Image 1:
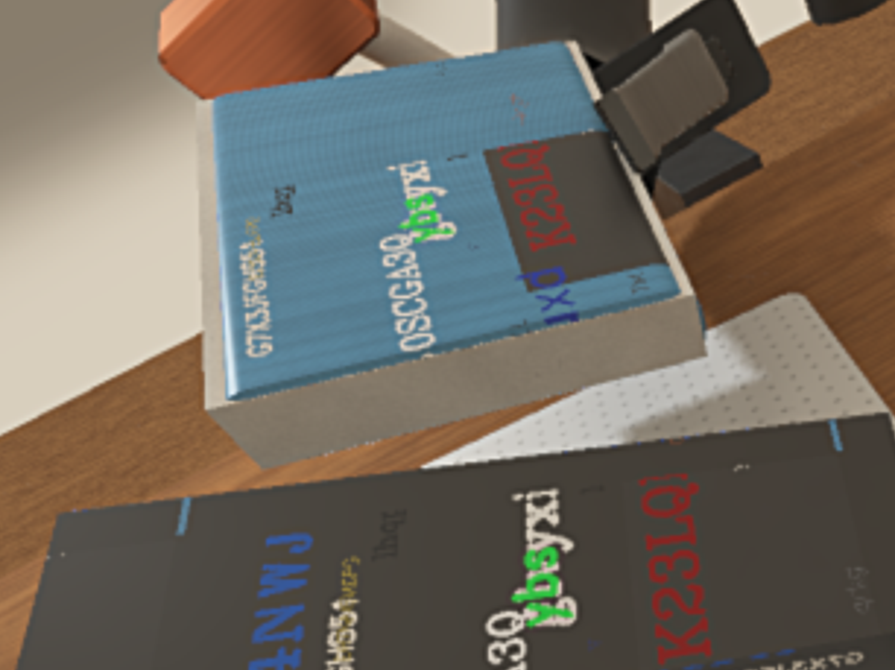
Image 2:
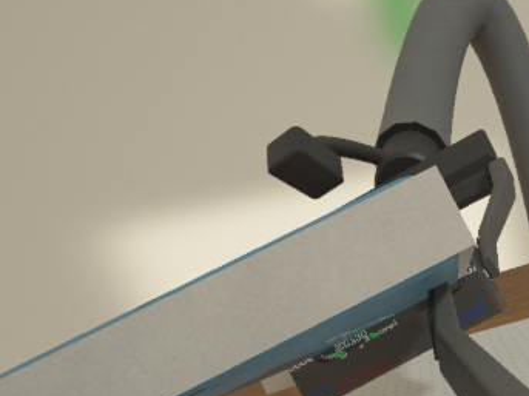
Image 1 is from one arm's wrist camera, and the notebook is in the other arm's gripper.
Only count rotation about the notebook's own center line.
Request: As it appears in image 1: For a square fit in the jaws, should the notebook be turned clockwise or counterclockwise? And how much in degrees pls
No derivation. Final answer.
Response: 20° counterclockwise
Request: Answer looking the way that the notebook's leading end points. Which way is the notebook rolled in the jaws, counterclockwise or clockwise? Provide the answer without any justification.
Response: counterclockwise
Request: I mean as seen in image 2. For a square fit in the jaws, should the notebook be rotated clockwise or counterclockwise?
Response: clockwise
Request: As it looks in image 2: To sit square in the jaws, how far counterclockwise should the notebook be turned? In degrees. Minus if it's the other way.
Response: -20
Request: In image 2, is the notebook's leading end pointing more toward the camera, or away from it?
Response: away
